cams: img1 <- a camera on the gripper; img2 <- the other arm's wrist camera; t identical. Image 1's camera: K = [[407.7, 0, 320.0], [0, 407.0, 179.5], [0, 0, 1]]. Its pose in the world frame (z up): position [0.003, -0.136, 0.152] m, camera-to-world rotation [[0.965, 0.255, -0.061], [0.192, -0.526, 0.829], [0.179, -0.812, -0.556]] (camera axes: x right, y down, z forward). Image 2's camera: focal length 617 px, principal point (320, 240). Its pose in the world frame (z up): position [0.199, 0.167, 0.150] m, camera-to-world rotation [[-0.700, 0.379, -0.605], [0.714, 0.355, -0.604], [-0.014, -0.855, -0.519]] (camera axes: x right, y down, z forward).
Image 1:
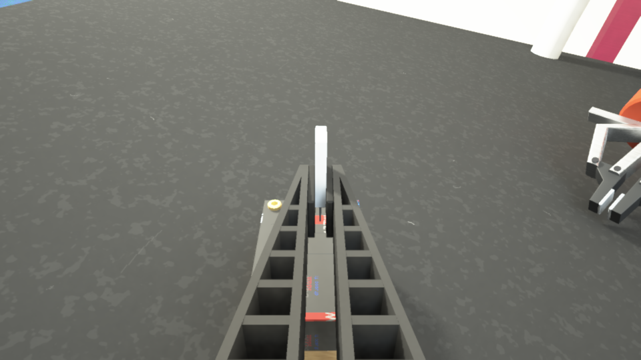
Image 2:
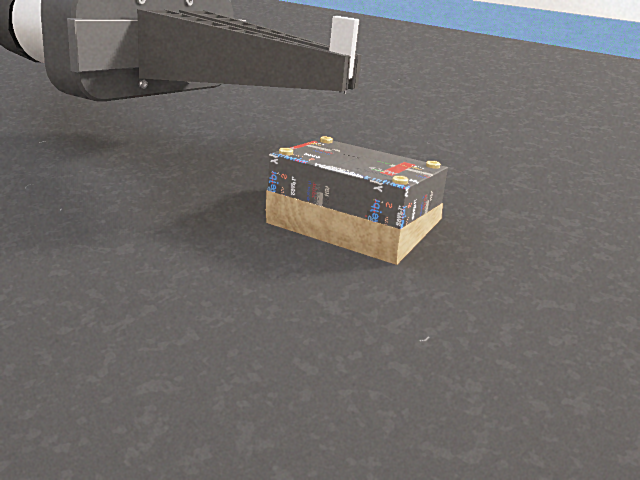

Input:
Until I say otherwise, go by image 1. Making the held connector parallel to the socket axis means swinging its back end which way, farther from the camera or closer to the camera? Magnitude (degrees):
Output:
closer, 1.4°
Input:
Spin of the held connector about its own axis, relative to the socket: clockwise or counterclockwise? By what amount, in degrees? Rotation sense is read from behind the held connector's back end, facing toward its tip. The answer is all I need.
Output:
clockwise, 0.3°
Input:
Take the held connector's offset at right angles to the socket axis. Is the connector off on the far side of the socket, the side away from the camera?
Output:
No
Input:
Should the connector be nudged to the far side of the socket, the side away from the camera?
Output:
Yes
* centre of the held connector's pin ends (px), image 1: (320, 214)
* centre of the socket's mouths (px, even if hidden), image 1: (303, 261)
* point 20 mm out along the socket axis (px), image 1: (301, 224)
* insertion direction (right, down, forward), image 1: [0.00, 0.82, 0.57]
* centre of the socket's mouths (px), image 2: (350, 156)
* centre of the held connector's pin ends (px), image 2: (337, 91)
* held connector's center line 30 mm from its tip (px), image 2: (345, 22)
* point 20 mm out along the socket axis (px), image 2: (355, 114)
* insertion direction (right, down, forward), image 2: [-0.08, 0.92, 0.38]
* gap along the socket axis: 30.1 mm
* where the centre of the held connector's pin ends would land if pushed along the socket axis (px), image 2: (331, 155)
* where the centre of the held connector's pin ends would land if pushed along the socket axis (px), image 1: (320, 272)
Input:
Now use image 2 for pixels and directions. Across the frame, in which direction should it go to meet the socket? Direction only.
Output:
right
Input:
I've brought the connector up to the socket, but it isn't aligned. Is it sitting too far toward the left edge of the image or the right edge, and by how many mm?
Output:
The left edge, 9.1 mm
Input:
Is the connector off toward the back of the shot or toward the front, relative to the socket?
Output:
Toward the front
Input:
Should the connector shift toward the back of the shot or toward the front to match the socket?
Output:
Toward the back
